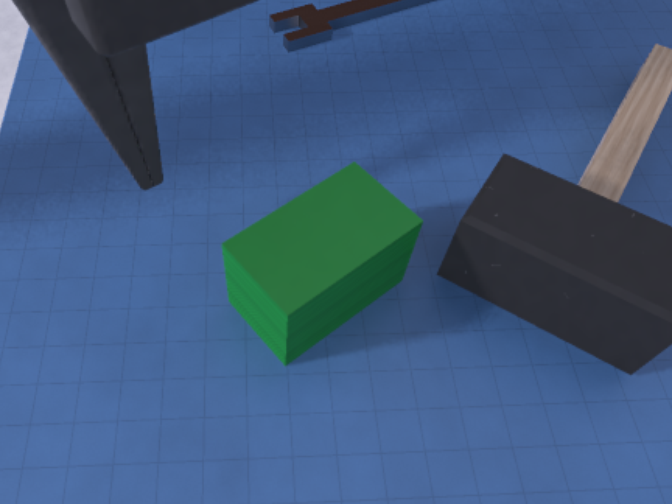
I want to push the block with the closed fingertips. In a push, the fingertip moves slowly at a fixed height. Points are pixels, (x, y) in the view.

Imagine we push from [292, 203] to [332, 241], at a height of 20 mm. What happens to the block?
It slides, and turns clockwise by about 15° (seen from above).
